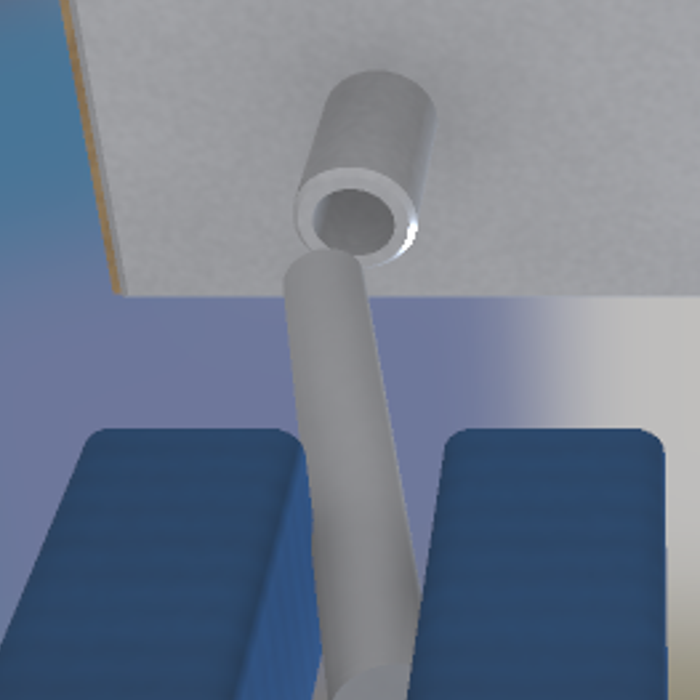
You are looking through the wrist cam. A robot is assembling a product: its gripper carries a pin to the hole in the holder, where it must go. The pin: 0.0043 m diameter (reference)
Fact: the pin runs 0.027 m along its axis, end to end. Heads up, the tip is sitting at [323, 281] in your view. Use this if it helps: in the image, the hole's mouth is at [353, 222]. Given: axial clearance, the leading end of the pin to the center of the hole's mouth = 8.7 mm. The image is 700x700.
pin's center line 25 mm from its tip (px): [379, 667]
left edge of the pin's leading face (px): [283, 278]
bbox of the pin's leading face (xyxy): [283, 248, 364, 313]
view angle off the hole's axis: 38°
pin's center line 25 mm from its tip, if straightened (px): [212, 689]
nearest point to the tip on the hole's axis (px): [327, 321]
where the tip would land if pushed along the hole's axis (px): [350, 185]

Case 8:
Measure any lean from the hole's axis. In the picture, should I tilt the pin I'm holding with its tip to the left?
No

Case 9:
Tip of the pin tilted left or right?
Left

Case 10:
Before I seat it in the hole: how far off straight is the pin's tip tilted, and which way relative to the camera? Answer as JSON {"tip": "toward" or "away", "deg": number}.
{"tip": "away", "deg": 5}

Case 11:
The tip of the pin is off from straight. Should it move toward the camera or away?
toward

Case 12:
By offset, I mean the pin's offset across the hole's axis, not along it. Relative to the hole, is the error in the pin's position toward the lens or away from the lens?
Toward the lens

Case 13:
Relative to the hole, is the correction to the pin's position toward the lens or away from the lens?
Away from the lens

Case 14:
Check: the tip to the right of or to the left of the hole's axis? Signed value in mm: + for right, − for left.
-0.7

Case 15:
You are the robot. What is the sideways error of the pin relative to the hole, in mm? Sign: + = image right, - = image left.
-0.7 mm
